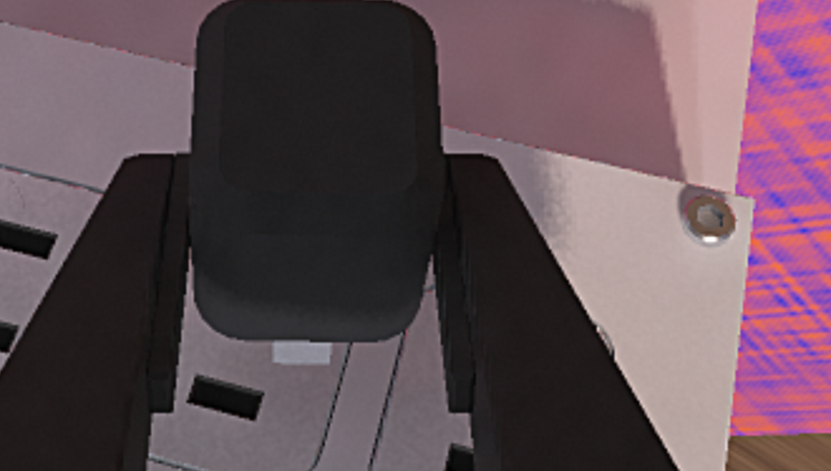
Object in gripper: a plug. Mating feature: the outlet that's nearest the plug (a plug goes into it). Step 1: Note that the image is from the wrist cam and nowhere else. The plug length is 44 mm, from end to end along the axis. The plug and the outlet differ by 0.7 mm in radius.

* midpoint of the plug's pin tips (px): (301, 305)
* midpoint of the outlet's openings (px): (241, 347)
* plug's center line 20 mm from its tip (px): (307, 221)
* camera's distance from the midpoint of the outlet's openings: 19.4 cm
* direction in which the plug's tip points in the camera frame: [-0.04, 0.63, 0.77]
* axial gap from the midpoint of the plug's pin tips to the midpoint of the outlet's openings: 10.9 mm
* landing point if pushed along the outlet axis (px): (301, 345)
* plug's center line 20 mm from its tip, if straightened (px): (300, 222)
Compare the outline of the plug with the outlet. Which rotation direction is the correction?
Clockwise
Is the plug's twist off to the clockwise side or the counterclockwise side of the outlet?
counterclockwise
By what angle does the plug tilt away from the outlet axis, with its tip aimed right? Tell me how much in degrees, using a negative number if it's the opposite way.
-2
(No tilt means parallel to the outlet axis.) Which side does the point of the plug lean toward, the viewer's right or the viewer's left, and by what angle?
The viewer's left, 2°
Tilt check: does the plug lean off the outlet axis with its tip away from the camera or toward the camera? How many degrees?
0°
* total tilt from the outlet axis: 2°
